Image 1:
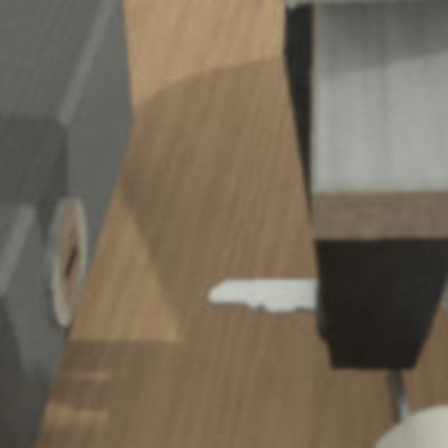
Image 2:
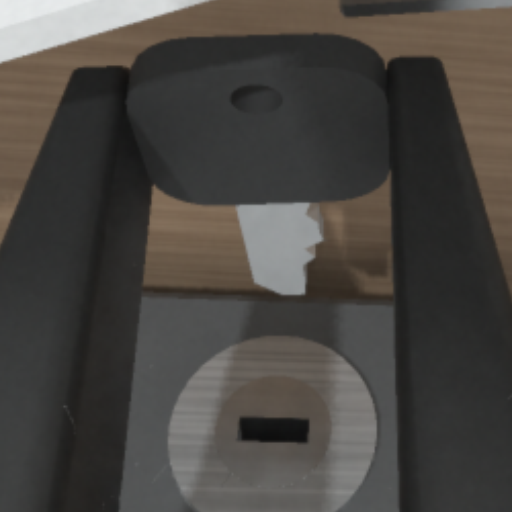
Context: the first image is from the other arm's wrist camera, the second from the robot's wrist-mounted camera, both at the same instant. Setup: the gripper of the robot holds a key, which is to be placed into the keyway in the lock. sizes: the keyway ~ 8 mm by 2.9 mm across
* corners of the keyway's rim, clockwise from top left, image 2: (239, 416), (309, 418), (307, 443), (236, 441)
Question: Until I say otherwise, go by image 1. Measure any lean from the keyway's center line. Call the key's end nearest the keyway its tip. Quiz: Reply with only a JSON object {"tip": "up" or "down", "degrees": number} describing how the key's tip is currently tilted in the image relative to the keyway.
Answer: {"tip": "down", "degrees": 6}
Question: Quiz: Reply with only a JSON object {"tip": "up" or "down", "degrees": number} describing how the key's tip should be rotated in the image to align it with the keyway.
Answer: {"tip": "up", "degrees": 6}
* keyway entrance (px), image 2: (273, 429)
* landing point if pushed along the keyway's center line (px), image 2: (297, 401)
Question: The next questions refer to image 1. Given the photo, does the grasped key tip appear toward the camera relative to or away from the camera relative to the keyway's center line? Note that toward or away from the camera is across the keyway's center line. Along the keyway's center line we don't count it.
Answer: away
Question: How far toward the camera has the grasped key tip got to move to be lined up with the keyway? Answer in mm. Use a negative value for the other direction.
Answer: 1
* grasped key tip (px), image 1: (210, 299)
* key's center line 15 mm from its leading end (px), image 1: (293, 299)
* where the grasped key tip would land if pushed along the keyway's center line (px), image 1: (70, 285)
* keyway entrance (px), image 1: (70, 262)
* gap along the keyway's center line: 26 mm
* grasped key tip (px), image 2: (294, 284)
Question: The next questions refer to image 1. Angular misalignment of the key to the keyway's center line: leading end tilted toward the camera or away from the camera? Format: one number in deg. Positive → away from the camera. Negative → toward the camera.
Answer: 1
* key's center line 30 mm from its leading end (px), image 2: (264, 119)
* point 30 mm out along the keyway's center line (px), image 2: (265, 297)
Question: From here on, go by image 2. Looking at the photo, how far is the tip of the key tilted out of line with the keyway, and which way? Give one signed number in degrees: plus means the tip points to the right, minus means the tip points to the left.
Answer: 4°
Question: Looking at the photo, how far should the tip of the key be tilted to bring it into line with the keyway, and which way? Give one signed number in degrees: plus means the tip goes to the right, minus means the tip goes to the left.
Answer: -4°
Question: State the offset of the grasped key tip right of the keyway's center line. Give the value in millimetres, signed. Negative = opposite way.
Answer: 3
